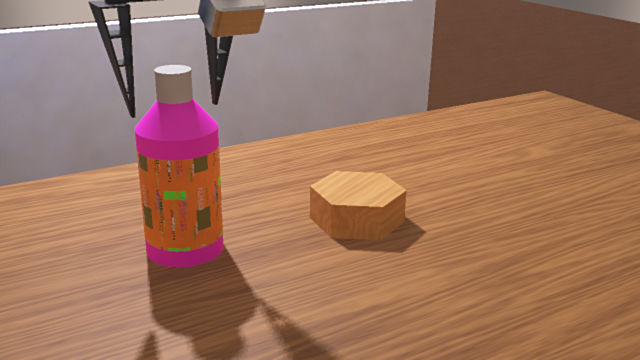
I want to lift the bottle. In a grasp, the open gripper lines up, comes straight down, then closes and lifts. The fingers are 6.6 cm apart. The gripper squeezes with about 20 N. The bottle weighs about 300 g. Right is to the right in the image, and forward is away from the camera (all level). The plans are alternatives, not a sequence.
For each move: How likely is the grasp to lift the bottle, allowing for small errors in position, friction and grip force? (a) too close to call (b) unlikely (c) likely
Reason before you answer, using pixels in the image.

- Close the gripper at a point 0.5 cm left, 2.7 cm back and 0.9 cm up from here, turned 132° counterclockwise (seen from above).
Open fingertips: (122, 105) and (201, 114)
Their height above the table: 13.3 cm
Way in: clear.
Between the pads: nothing. They close 1.1 cm to the side of it.
Answer: b

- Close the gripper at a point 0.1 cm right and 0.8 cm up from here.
Open fingertips: (135, 106) and (214, 94)
Their height above the table: 13.2 cm
Way in: clear.
The fingers overlap it by 2.5 cm from their tips.
Width at the pads: 2.7 cm
Once gripped, the pads press on it head-on.
Weight: about 300 g
Center of mass: (180, 179), 0.0 cm horizontally from the middle of where it's gripped
The pads can hold that.
Answer: c

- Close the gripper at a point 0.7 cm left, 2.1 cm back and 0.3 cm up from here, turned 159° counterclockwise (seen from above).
Open fingertips: (116, 116) and (204, 113)
Their height above the table: 12.7 cm
Way in: clear.
The fingers overlap it by 0.2 cm from their tips.
They meet a corner or a slope.
That's too steep for friction to hold.
Answer: b

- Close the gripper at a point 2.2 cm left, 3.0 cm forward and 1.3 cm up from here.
Open fingertips: (115, 89) and (192, 78)
Their height above the table: 13.7 cm
Way in: clear.
Between the pads: nothing. They close 2.1 cm to the side of it.
Answer: b
